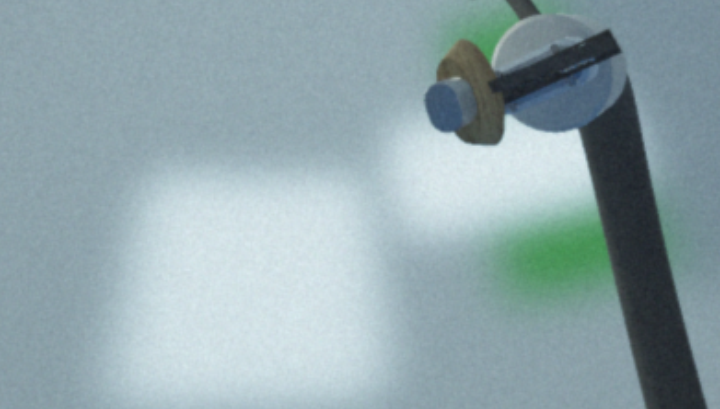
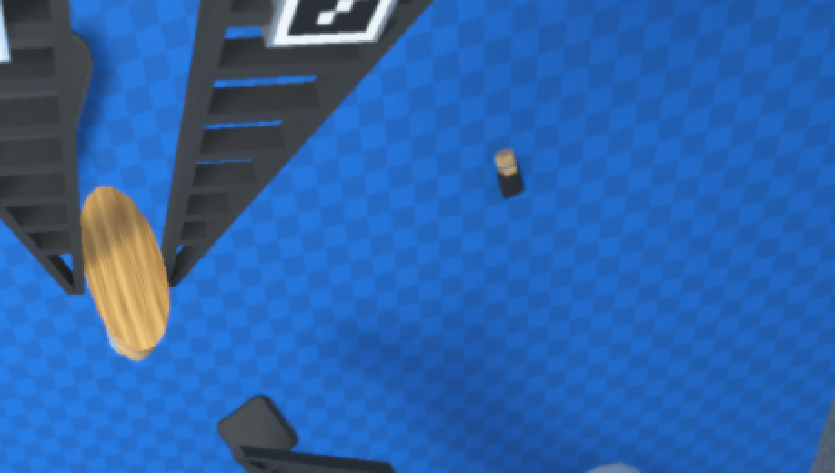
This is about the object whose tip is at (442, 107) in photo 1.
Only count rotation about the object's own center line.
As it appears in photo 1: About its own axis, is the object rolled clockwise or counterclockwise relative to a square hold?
clockwise
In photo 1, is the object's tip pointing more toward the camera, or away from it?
toward
